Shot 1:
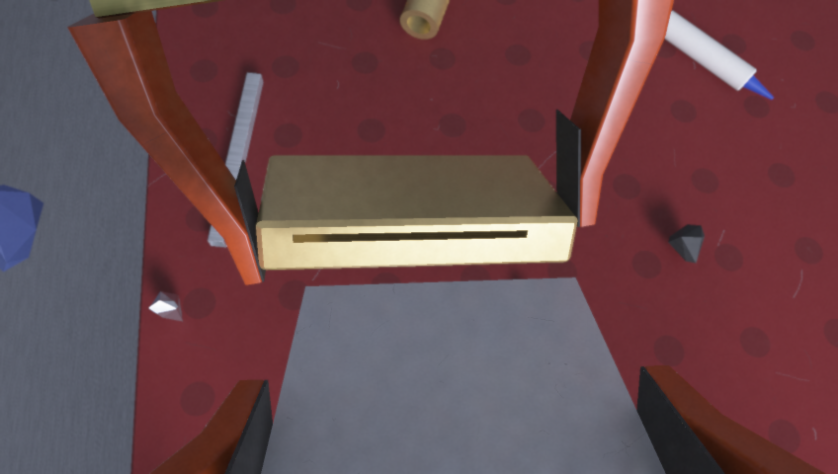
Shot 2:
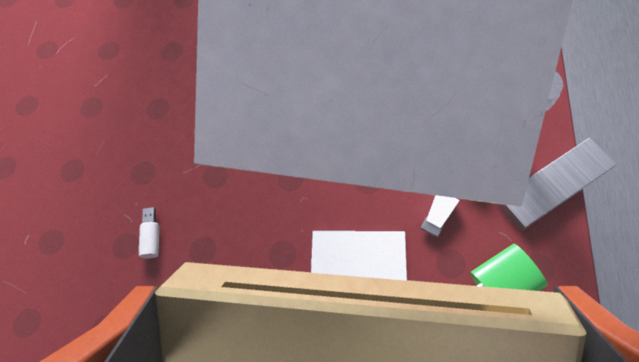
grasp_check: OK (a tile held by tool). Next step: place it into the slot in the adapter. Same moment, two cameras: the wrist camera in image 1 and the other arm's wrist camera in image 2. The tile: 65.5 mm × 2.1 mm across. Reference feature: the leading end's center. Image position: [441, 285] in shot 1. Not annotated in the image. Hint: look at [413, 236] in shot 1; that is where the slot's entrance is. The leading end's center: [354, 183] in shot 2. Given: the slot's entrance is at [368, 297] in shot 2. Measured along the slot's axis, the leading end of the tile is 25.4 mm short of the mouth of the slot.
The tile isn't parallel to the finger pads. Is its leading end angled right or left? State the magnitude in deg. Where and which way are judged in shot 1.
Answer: 0 deg

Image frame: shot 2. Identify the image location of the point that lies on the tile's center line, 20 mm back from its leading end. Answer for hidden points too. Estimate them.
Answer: [367, 82]

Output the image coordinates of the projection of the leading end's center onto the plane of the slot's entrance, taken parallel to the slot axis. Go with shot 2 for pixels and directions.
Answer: [352, 296]

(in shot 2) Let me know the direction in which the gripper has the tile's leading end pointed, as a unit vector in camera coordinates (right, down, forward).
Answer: [-0.10, 0.95, 0.30]

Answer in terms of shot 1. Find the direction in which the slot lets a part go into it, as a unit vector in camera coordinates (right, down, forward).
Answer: [-0.14, -0.48, 0.86]

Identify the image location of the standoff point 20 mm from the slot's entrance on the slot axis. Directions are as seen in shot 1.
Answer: [423, 274]

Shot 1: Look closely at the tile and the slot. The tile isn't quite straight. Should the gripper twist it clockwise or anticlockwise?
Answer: clockwise

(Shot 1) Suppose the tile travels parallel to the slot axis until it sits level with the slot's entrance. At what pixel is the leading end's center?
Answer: [425, 234]

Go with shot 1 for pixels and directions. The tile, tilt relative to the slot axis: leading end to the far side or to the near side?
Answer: Far side

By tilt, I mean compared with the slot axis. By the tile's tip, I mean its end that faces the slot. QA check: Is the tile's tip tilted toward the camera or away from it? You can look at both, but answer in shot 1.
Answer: The tip is tilted 2° away from the camera.

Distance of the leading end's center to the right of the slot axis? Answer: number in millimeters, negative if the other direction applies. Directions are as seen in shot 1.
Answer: 3.4

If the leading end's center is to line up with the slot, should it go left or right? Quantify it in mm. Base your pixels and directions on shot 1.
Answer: 3.4 mm left

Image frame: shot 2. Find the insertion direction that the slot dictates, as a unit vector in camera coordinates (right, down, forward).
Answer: [0.00, 0.96, 0.28]

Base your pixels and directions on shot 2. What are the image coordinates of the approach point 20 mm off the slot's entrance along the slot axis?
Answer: [370, 209]
